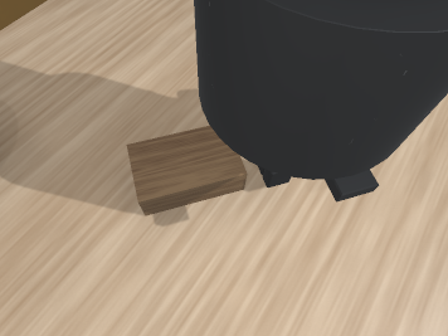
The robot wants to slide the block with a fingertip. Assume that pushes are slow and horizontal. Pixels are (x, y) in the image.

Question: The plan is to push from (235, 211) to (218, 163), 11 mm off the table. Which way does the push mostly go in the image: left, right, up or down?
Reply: up

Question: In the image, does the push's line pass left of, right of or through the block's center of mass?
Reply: Right of it

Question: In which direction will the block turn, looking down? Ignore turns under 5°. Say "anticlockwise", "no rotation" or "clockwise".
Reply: anticlockwise
